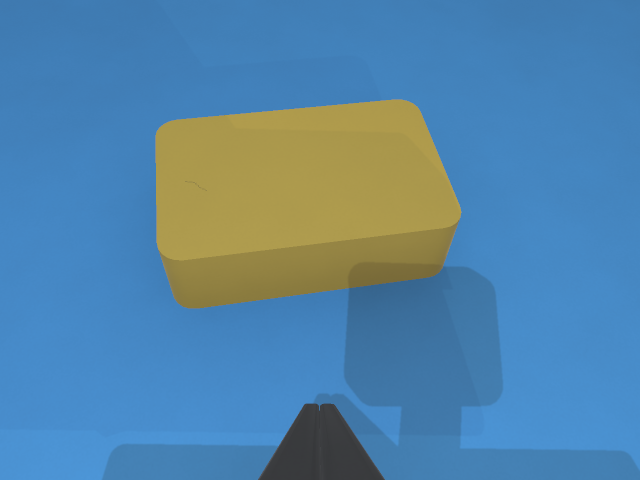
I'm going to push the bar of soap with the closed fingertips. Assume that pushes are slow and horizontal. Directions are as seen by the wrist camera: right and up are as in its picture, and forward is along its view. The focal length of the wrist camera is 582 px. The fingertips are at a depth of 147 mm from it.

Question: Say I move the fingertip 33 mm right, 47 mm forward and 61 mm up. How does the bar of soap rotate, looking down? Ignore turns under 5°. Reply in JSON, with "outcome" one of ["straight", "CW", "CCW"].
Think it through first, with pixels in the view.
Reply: The push goes from (319, 413) to (418, 189).
In the view, it goes mostly up.
The center of mass is at (301, 197). Projected to the push's height, it's at (301, 187).
The push's line passes right of the center of mass.
Pushing up, right of the center of mass, turns it counterclockwise.
Answer: {"outcome": "CCW"}
